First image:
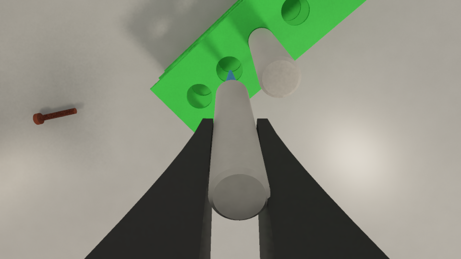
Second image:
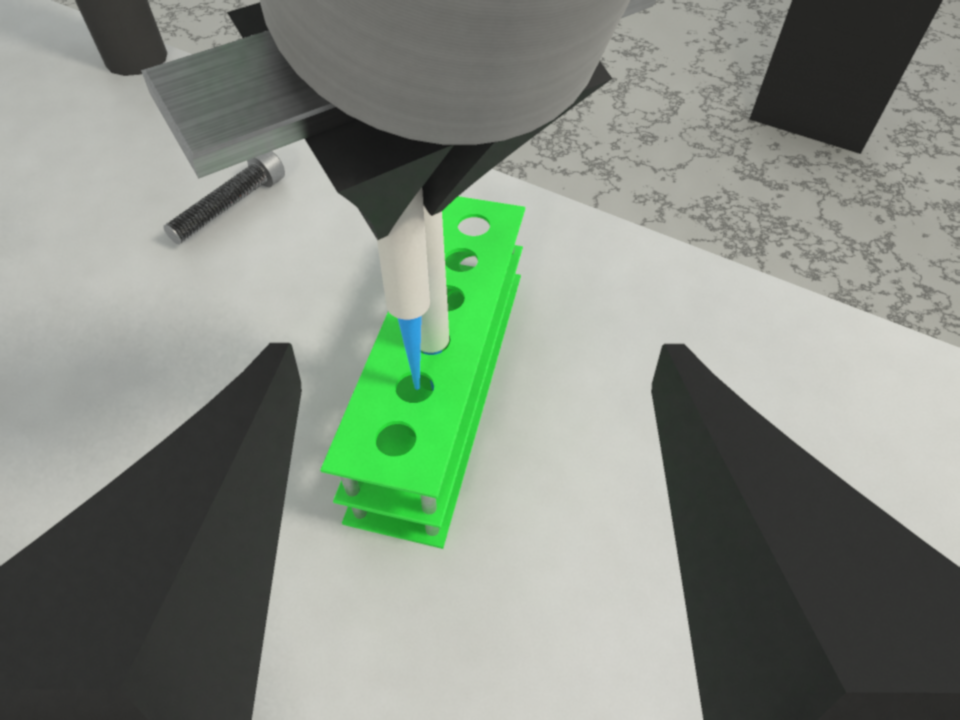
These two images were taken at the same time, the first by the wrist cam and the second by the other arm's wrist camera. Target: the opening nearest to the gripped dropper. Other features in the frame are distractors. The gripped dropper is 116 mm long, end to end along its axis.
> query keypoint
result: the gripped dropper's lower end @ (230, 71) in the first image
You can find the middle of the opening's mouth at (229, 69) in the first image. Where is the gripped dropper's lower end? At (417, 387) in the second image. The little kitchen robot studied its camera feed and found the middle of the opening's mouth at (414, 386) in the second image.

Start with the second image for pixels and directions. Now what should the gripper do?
It's lined up and straight, so push it straight in.
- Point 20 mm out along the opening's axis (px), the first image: (229, 79)
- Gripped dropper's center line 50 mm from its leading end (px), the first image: (232, 100)
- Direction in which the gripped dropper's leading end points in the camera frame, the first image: [-0.02, -0.38, 0.93]
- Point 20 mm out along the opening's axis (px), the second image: (409, 351)
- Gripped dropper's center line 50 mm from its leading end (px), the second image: (406, 287)
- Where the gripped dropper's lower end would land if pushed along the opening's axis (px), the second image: (417, 387)
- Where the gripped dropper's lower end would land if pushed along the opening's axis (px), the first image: (230, 71)
